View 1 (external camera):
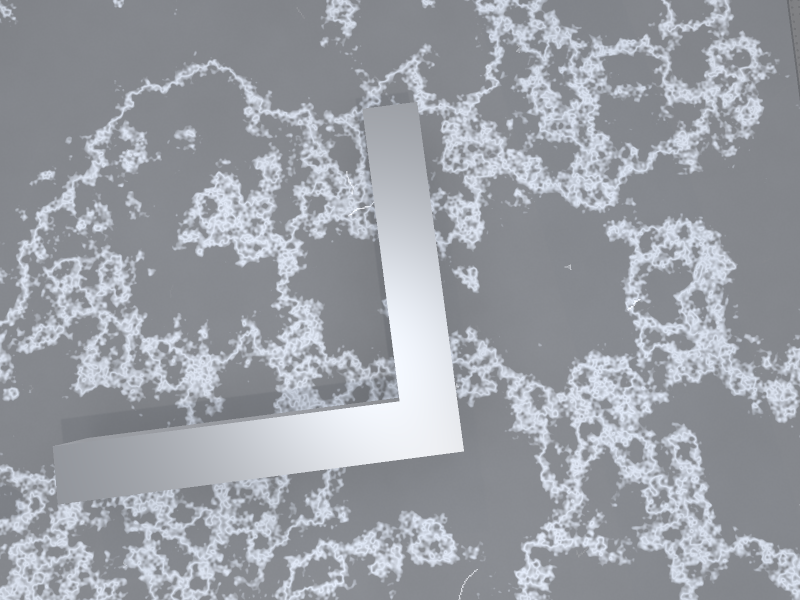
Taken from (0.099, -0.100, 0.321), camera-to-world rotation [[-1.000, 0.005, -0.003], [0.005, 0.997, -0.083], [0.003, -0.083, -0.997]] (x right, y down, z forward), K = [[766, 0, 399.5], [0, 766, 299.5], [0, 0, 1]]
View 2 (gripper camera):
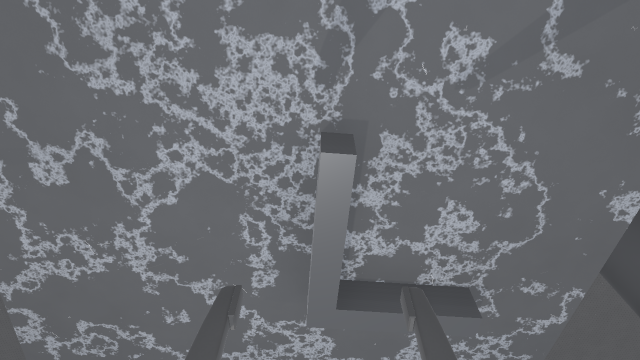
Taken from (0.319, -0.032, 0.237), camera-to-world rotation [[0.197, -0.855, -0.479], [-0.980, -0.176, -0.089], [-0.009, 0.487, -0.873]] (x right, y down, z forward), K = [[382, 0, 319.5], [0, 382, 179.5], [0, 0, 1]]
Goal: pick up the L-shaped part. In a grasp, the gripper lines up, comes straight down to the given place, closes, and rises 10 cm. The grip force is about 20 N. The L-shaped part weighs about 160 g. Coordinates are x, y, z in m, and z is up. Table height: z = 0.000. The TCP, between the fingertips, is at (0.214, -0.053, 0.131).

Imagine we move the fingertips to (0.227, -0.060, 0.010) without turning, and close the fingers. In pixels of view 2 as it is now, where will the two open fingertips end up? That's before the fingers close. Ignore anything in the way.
(291, 137) and (385, 138)

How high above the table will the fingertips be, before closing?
0.010 m

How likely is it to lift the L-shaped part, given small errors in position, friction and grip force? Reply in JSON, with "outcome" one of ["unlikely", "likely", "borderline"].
{"outcome": "borderline"}

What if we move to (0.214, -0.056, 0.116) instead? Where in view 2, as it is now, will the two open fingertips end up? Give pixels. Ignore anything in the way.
(257, 265) and (402, 266)

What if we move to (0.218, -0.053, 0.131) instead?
(244, 282) and (404, 283)

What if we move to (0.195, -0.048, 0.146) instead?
(217, 353) and (380, 355)

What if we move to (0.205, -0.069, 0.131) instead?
(282, 313) and (434, 315)
